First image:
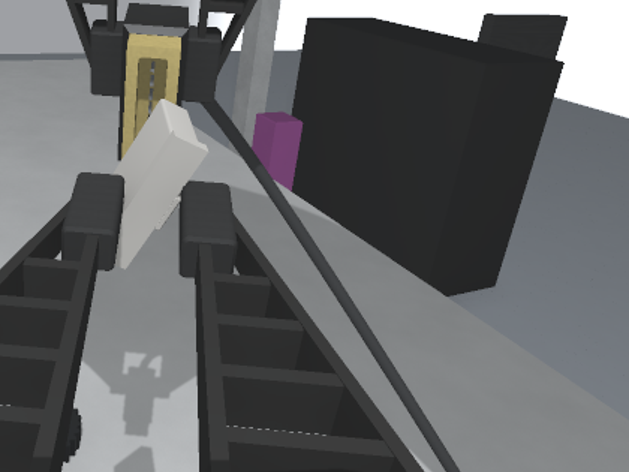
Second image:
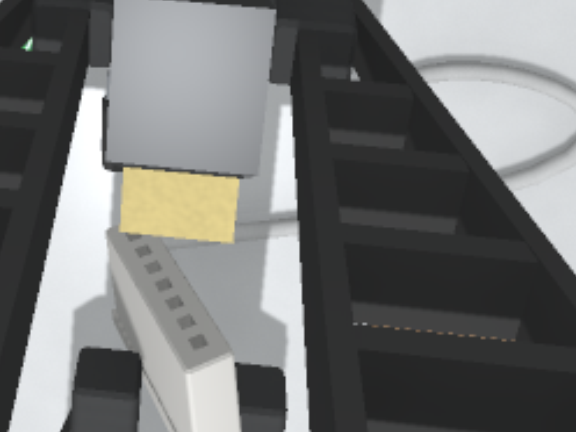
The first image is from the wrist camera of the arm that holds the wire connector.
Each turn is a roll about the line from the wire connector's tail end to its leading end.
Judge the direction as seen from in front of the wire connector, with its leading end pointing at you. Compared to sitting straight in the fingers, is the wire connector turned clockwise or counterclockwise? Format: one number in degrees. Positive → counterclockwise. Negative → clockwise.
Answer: 27
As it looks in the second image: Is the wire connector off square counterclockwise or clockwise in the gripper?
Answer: counterclockwise
